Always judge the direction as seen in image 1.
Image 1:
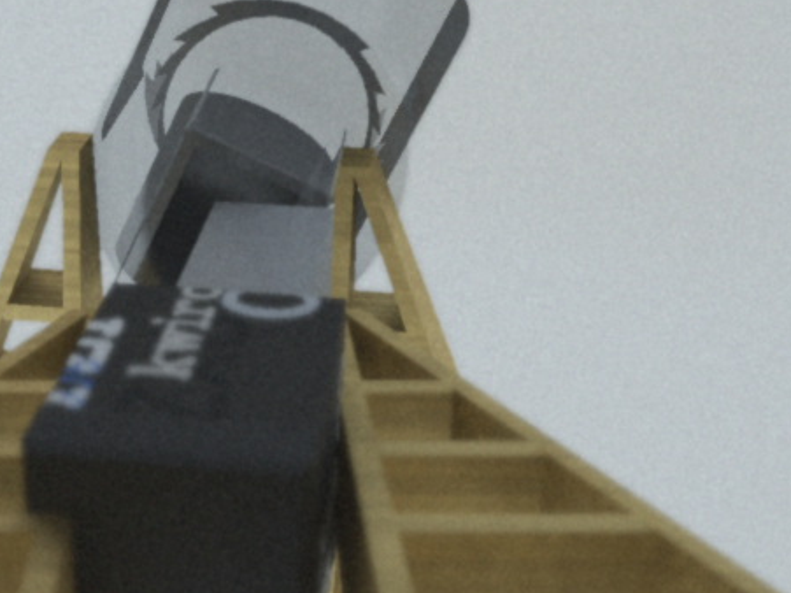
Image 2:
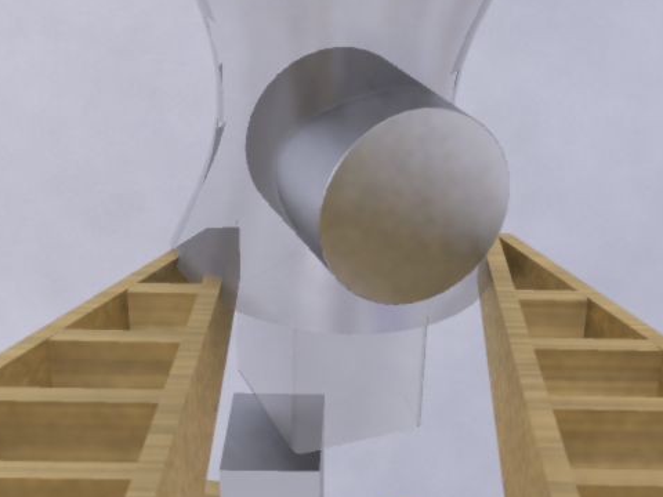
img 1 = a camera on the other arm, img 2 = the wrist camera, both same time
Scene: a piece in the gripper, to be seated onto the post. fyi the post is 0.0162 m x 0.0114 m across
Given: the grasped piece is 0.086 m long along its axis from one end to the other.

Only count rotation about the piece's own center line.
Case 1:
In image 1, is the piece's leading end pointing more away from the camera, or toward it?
Toward
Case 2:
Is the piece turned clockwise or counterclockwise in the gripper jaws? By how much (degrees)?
Clockwise, 24°
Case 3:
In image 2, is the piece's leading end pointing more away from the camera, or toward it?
Away
